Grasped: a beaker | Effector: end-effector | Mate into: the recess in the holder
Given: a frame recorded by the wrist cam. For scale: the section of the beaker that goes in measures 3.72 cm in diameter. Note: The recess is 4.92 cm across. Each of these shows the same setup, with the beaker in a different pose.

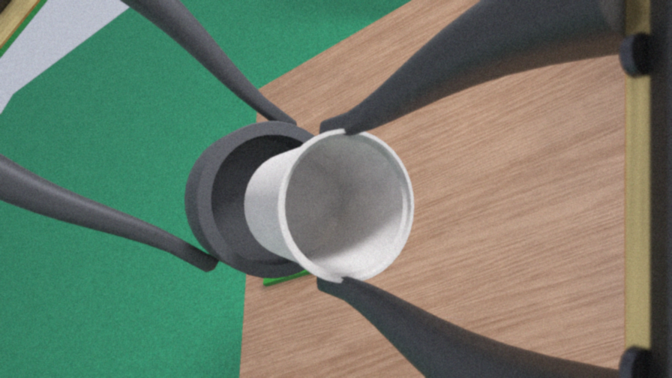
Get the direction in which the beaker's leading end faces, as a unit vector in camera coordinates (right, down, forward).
[-0.45, 0.02, 0.89]

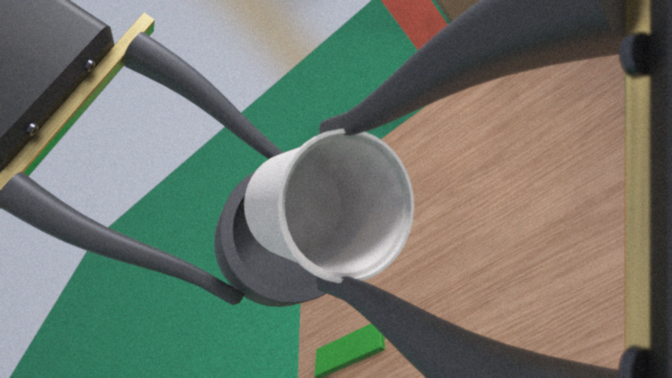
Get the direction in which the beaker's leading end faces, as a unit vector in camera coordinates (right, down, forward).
[-0.45, 0.02, 0.89]

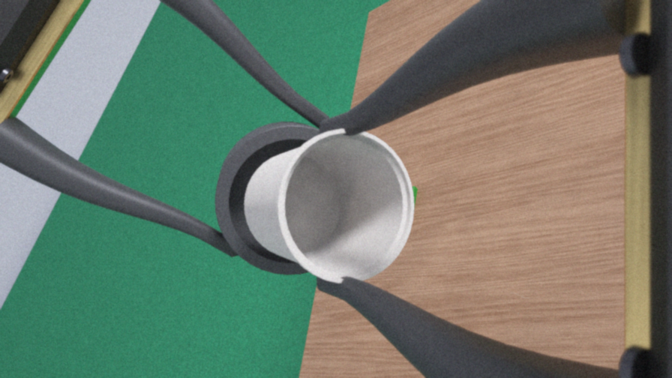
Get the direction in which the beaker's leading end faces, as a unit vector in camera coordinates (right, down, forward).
[-0.45, 0.02, 0.89]

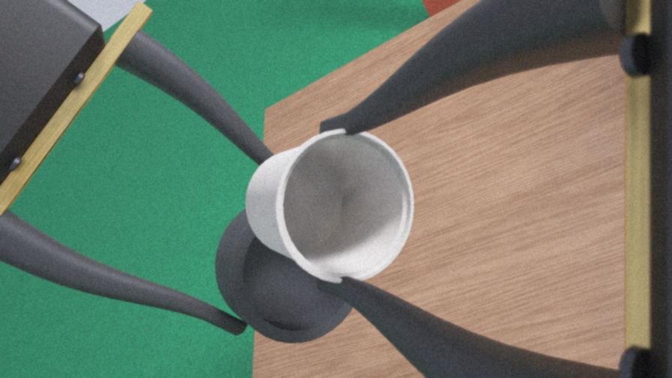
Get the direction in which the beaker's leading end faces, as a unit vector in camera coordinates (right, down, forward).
[-0.43, 0.00, 0.90]

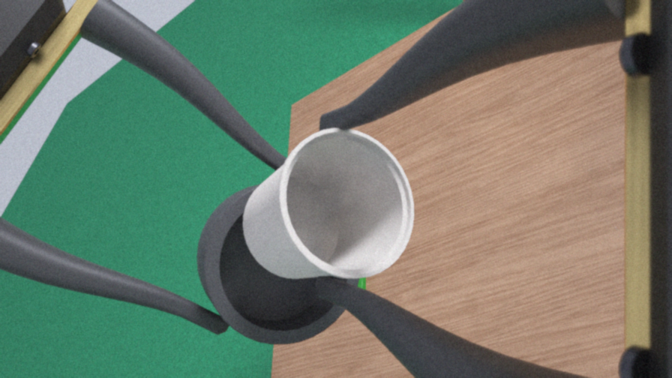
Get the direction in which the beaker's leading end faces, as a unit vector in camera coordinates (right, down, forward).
[-0.46, 0.23, 0.86]

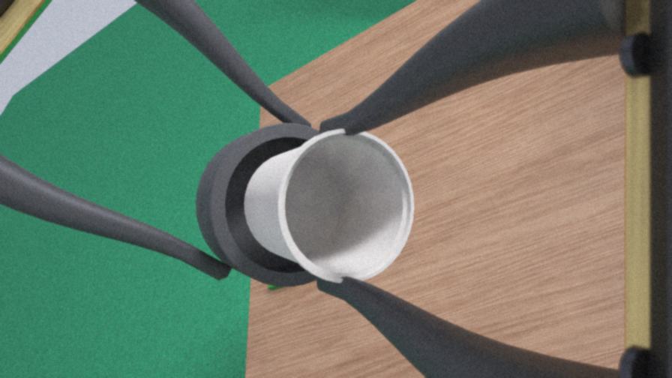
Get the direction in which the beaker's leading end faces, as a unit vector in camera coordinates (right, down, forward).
[-0.45, 0.02, 0.89]

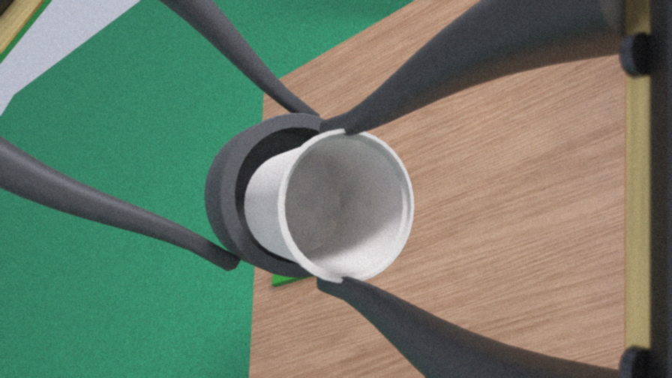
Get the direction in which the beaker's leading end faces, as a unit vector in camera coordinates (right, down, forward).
[-0.45, 0.02, 0.90]

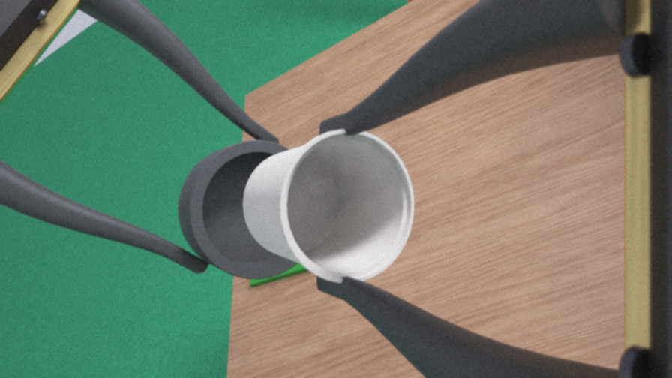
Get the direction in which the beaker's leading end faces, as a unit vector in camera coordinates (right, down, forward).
[-0.47, 0.01, 0.88]
